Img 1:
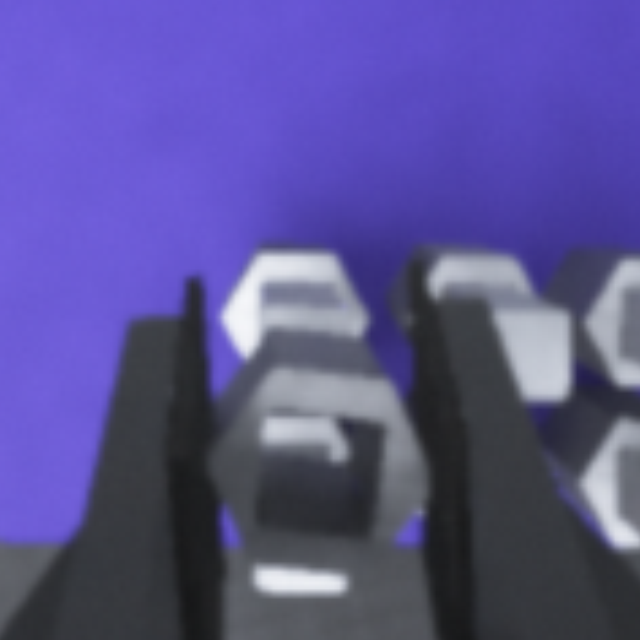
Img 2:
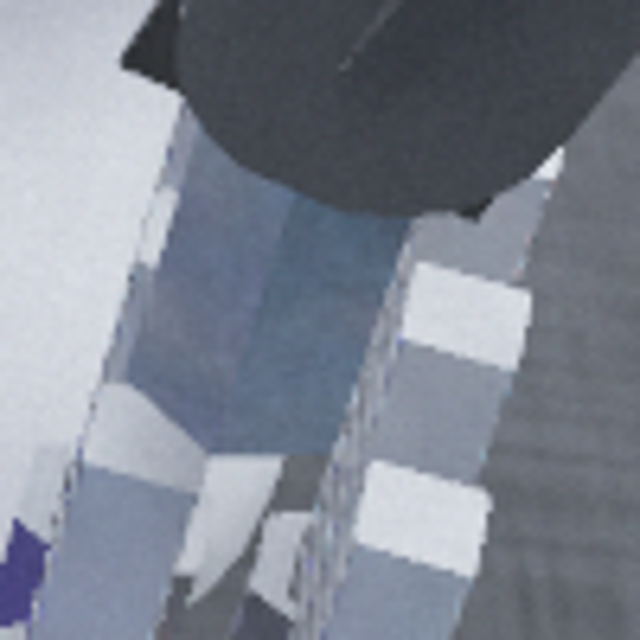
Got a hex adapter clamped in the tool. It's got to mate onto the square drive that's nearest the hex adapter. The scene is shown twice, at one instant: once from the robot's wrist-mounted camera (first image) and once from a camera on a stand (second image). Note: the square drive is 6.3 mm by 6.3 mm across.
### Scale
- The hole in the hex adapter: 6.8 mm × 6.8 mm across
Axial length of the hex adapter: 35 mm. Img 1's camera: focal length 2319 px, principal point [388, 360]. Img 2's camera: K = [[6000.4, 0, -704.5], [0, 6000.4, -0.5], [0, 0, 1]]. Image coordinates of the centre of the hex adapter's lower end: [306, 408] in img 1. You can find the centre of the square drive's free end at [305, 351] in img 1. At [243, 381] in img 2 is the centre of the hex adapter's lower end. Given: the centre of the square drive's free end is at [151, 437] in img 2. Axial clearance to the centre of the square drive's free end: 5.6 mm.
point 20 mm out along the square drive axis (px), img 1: [312, 376]
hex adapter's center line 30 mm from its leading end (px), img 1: [317, 462]
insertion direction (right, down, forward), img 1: [-0.06, -0.08, 0.99]
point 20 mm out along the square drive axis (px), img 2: [238, 154]
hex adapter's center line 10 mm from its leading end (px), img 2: [288, 239]
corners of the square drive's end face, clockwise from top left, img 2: [102, 379], [221, 414], [200, 496], [80, 460]
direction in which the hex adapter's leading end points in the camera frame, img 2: [-0.12, 0.75, 0.65]
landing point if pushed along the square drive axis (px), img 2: [218, 457]
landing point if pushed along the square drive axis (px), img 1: [304, 400]
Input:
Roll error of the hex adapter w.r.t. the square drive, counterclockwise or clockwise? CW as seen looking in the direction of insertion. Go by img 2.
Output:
clockwise
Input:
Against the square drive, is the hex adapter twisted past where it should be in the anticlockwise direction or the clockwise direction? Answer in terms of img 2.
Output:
clockwise
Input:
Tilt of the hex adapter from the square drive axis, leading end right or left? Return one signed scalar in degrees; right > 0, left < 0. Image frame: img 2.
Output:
0
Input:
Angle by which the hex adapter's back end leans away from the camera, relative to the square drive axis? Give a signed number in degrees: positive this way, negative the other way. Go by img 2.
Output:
0
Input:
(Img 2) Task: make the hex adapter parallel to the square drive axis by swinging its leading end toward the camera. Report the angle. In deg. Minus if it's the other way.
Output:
0
